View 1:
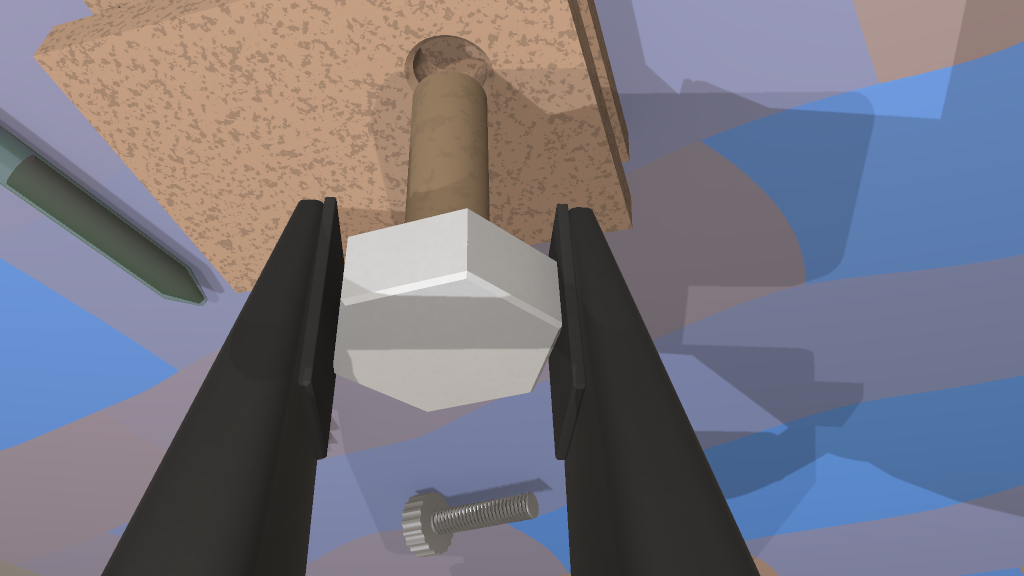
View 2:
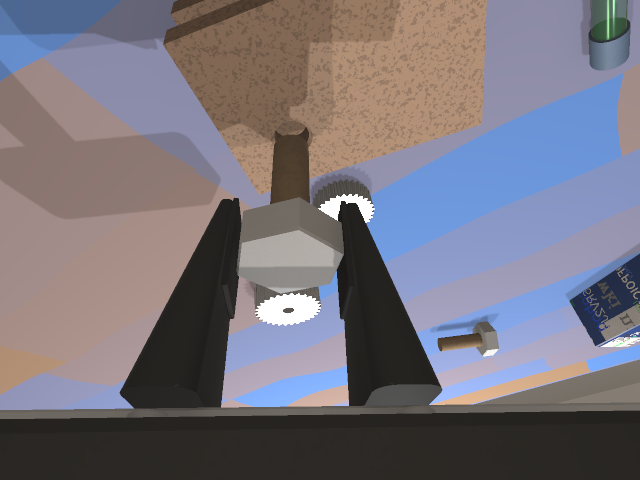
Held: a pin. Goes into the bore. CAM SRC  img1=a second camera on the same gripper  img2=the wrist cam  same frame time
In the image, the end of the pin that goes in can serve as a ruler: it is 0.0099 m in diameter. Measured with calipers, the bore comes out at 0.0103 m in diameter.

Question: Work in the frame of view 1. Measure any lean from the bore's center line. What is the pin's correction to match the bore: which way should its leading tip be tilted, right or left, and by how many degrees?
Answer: Right, 5 degrees

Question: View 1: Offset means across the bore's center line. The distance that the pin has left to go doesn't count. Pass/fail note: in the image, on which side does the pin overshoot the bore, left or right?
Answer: Right
